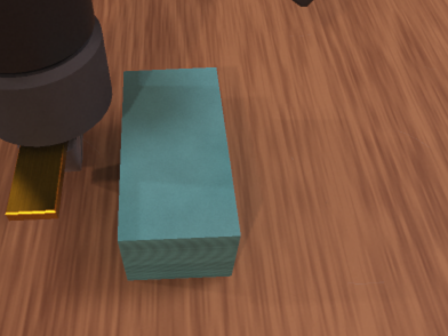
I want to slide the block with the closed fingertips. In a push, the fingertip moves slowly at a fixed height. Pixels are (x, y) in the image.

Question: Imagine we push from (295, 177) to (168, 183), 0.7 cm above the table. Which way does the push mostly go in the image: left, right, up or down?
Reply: left

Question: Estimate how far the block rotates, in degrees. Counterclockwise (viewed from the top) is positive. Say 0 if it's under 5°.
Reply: 0
